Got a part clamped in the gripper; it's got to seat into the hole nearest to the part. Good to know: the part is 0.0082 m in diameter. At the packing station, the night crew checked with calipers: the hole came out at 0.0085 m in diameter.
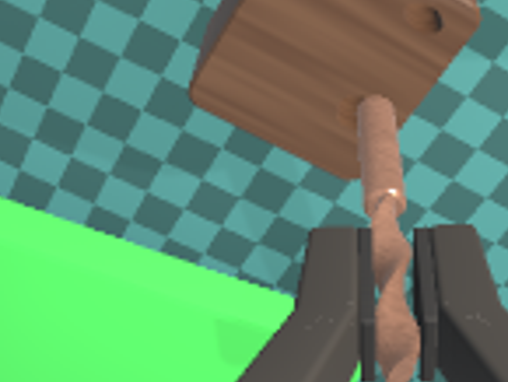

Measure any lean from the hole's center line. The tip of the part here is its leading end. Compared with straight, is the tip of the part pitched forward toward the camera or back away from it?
The tip is pitched forward toward the camera.
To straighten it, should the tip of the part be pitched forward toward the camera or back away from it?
The tip should be pitched back away from the camera.
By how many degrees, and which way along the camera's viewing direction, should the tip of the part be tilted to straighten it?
3.9° away from the camera
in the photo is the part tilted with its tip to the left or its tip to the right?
left
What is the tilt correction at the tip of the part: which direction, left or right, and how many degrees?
Right, 1.6°
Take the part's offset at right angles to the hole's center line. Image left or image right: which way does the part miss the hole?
Image right
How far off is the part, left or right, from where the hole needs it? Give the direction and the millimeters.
4.4 mm right
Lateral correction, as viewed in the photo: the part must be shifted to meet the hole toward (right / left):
Left
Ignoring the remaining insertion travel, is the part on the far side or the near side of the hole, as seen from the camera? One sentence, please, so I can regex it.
It is on the near side.
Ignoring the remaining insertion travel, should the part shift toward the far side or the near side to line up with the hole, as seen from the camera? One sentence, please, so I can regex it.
It should shift toward the far side.
